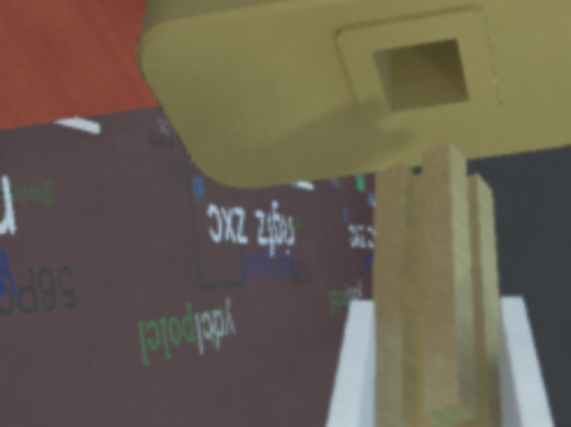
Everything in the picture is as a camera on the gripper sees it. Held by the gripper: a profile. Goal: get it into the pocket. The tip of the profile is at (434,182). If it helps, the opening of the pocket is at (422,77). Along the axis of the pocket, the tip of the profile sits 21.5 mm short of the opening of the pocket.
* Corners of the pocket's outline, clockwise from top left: (371,51), (456,38), (469,101), (390,112)
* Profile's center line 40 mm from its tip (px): (438,381)
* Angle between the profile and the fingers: 34 deg
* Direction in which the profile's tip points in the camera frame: [-0.01, -0.84, 0.54]
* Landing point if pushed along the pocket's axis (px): (432,95)
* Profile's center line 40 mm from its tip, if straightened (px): (438,381)
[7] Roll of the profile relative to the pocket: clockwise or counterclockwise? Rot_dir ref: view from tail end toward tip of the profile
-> Counterclockwise
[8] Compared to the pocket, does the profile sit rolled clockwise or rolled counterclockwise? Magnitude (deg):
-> Counterclockwise, 21 deg
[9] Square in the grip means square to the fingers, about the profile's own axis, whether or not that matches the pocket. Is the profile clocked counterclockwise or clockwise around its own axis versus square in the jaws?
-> Counterclockwise
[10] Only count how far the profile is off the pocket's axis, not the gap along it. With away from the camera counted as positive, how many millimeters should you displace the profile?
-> -4.6 mm
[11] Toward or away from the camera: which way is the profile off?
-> Away from the camera
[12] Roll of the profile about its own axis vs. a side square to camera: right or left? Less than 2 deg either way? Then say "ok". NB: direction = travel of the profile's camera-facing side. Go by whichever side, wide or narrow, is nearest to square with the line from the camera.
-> Left
